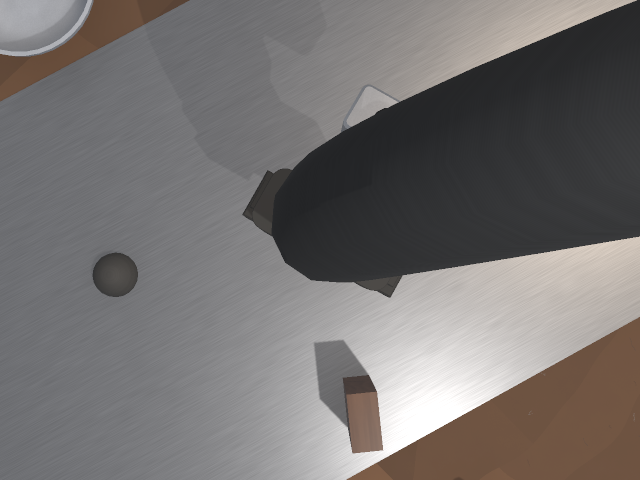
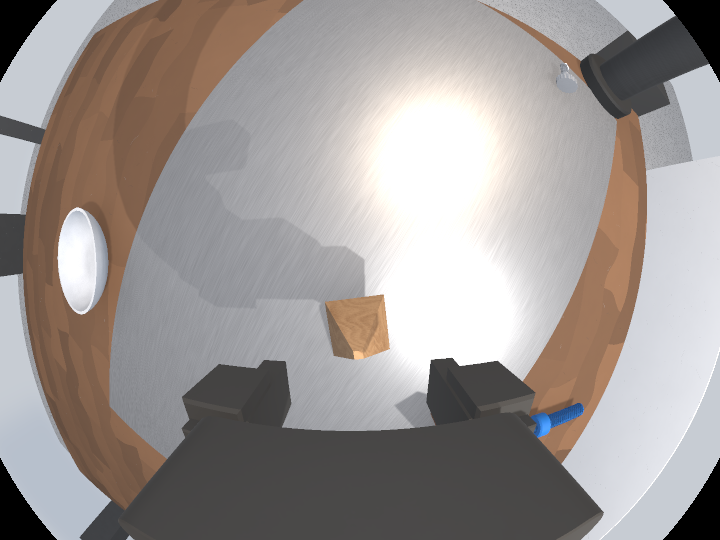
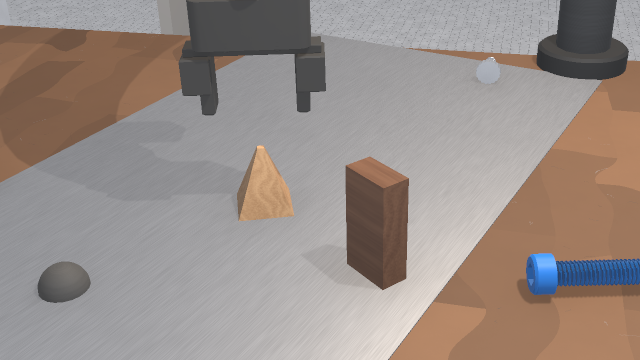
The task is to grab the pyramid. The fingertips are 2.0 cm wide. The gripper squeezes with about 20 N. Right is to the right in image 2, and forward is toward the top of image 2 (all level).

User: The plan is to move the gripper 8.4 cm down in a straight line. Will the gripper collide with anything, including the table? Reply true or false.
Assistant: true
